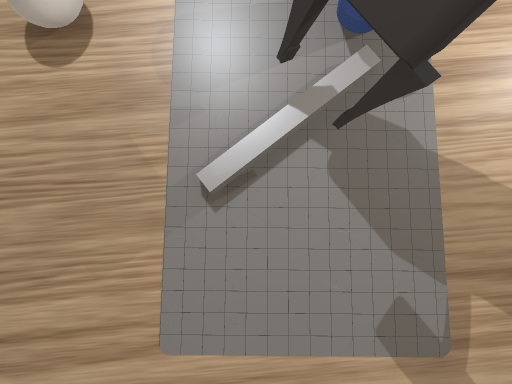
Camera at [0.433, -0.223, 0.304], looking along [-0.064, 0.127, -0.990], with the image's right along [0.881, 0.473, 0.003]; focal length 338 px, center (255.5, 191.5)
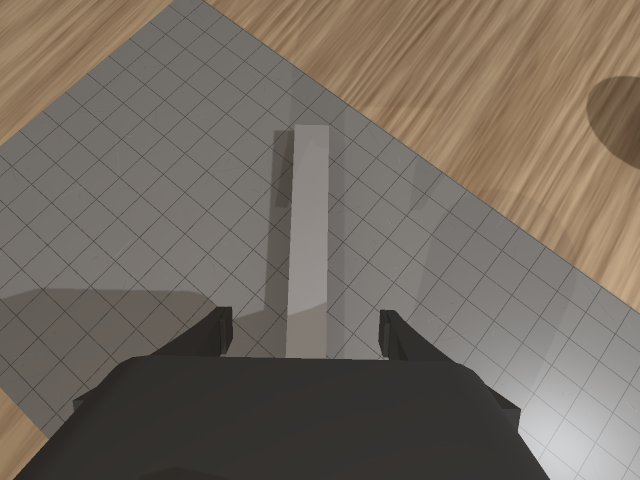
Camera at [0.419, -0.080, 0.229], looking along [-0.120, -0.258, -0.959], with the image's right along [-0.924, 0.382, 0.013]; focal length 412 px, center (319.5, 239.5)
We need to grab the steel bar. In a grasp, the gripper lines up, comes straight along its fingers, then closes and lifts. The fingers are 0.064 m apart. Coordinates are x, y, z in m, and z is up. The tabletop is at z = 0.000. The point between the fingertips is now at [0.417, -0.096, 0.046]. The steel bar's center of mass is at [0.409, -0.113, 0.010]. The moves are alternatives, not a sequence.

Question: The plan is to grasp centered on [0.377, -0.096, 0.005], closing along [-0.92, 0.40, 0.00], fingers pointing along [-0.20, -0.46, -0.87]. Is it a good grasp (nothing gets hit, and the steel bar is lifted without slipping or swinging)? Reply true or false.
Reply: false

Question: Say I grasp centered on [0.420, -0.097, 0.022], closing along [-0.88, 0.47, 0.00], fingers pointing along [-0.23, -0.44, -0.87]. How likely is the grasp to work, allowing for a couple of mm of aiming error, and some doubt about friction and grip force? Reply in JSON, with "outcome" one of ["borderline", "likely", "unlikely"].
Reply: {"outcome": "borderline"}

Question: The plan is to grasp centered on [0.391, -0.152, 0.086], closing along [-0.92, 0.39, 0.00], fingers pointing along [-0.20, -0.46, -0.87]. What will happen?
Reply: The fingers miss it, and close on air.

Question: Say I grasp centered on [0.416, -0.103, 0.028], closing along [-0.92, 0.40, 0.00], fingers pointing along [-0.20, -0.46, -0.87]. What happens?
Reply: The fingers miss it, and close on air.
